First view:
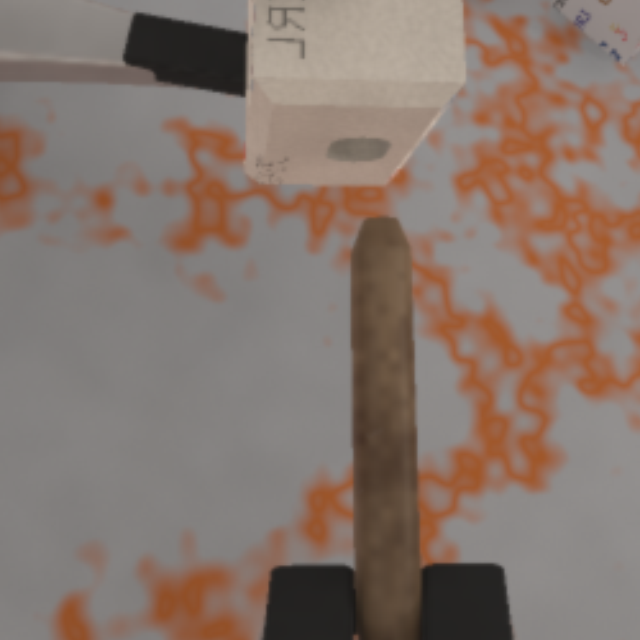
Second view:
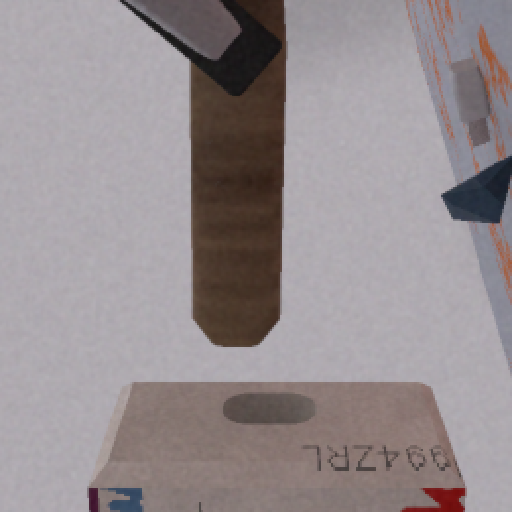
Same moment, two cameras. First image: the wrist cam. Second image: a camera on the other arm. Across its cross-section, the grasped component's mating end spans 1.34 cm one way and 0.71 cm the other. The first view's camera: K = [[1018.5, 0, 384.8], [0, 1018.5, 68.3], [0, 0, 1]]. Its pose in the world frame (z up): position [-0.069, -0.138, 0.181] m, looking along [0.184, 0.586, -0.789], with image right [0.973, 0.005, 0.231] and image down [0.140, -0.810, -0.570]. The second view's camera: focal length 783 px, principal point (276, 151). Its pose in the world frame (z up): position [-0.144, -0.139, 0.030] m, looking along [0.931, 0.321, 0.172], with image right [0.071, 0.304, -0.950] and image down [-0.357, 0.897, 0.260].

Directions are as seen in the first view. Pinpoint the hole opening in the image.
(358, 150)

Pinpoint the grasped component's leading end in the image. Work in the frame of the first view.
(379, 221)

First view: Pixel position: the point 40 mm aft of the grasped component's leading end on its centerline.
(386, 555)

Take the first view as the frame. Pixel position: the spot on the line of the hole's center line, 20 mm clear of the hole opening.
(359, 297)

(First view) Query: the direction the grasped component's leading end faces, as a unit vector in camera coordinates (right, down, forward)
[-0.02, -0.96, 0.29]

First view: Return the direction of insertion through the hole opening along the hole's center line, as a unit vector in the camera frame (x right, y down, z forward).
[-0.02, -0.95, 0.31]

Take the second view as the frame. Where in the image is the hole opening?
(269, 408)

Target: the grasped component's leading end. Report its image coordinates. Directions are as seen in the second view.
(235, 339)

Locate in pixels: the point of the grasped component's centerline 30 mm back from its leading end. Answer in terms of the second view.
(237, 151)

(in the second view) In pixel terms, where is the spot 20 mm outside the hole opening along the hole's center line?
(269, 290)

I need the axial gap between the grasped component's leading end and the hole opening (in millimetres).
10.7 mm

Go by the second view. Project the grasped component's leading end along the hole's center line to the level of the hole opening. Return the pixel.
(236, 400)

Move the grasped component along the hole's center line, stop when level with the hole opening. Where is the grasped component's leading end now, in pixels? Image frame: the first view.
(378, 141)

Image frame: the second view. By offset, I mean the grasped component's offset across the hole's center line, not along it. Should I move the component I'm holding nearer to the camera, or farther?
I should move it nearer.

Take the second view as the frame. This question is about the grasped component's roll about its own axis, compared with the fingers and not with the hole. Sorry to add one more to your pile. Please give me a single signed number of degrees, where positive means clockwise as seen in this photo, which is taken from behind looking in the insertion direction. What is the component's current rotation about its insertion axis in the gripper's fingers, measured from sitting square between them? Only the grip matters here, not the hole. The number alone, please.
9

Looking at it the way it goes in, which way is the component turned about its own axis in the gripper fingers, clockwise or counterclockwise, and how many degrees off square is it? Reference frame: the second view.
9° clockwise

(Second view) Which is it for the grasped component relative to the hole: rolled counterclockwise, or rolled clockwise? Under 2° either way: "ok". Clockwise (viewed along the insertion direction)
ok

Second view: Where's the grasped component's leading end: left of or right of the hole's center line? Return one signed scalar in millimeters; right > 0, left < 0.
-5.1
